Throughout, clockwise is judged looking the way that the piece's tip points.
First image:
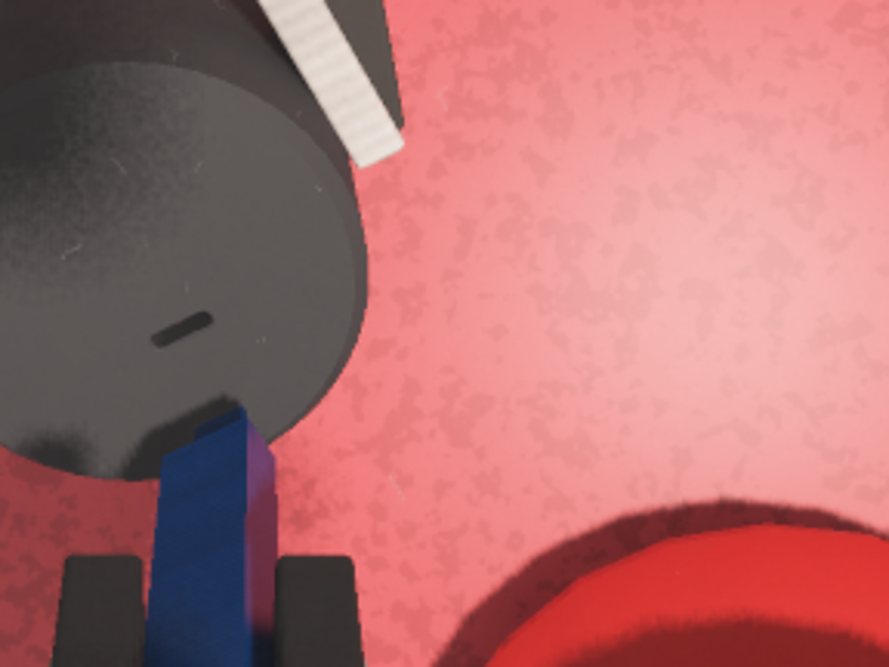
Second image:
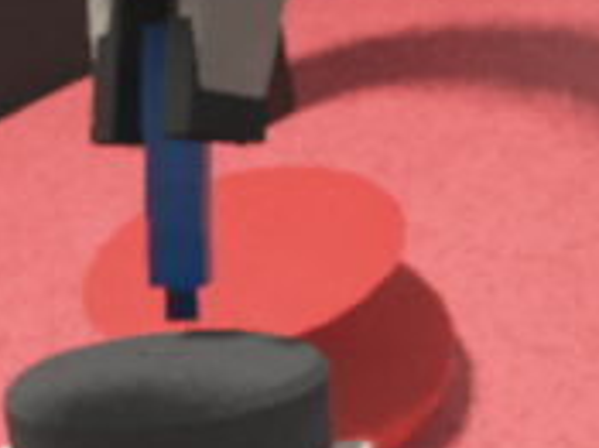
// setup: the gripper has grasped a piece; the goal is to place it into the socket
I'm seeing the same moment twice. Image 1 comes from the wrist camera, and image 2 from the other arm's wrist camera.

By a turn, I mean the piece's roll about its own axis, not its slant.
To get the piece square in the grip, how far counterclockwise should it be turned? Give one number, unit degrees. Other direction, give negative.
-31
